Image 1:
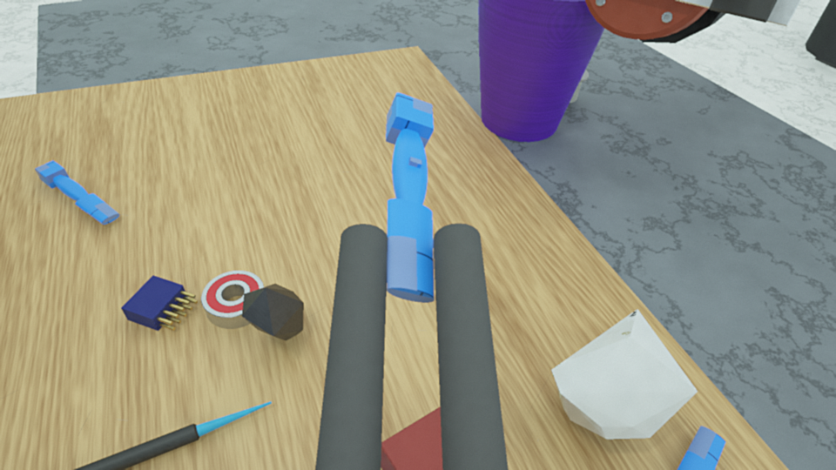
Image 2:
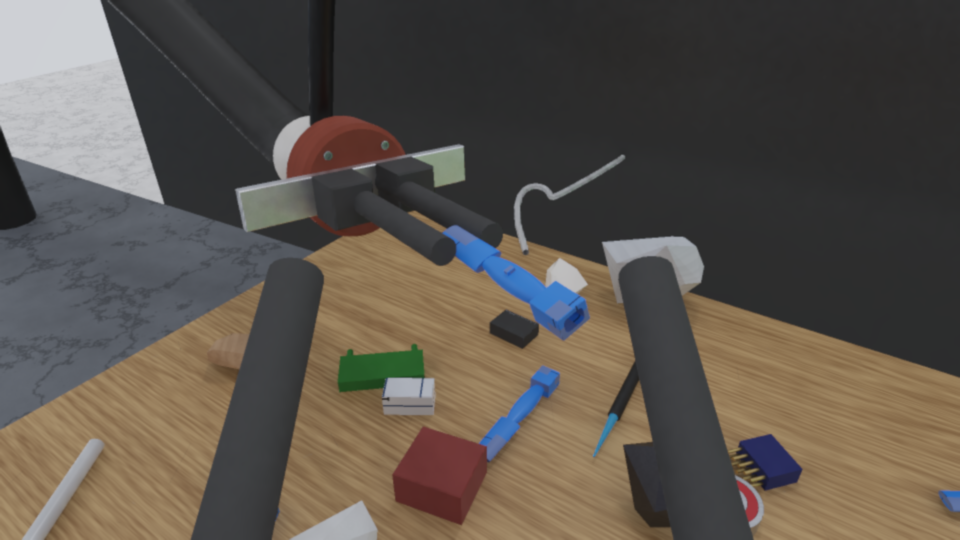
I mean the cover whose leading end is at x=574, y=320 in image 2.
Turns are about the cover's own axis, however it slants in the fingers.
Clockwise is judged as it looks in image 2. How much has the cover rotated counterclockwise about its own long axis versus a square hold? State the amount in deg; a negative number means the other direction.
22

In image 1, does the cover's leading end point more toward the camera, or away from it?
Away

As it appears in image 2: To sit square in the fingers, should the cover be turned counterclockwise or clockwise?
Clockwise
